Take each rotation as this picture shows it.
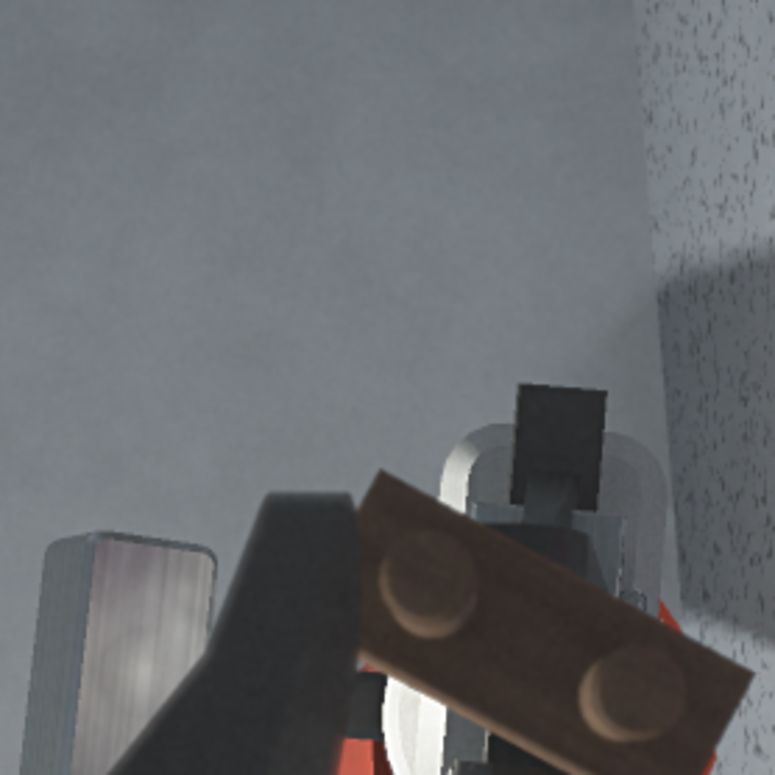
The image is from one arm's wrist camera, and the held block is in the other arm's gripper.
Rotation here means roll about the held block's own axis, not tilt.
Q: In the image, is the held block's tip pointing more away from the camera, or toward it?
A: toward

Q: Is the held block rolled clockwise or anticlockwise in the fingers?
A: clockwise
